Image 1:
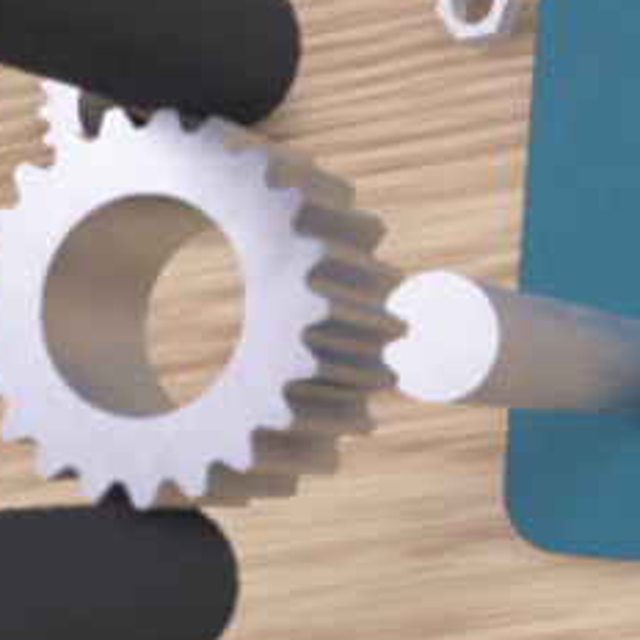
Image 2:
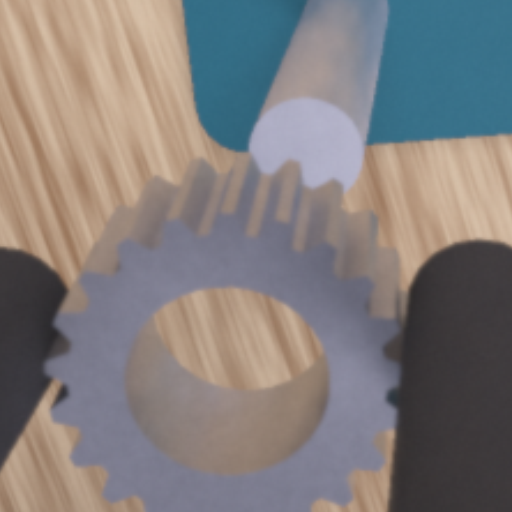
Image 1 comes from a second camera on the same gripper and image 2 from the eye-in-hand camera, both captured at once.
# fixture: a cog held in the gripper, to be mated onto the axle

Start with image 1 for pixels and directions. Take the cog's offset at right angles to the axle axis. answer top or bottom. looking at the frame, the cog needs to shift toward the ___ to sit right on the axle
top
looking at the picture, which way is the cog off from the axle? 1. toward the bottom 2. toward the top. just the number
1
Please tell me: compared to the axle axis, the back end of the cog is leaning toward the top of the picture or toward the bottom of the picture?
Up
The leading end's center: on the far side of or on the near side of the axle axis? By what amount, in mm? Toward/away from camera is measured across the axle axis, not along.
Near side, 0.7 mm
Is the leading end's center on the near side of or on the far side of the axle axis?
Near side
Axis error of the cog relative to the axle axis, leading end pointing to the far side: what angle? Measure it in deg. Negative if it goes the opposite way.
1
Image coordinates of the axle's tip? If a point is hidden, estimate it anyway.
(437, 337)
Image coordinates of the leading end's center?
(239, 325)
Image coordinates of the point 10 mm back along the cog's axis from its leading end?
(161, 309)
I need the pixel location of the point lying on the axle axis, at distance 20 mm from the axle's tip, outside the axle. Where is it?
(333, 320)
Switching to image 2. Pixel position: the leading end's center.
(245, 305)
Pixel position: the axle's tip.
(306, 152)
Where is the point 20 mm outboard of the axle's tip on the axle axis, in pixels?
(284, 226)
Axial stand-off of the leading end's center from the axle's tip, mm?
35.0 mm
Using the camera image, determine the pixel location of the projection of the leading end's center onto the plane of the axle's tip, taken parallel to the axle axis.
(292, 158)
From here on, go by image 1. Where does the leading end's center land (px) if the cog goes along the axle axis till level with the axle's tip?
(441, 353)
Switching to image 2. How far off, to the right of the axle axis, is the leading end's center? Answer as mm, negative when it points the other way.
-1.3
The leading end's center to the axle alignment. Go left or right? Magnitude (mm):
Right, 1.3 mm
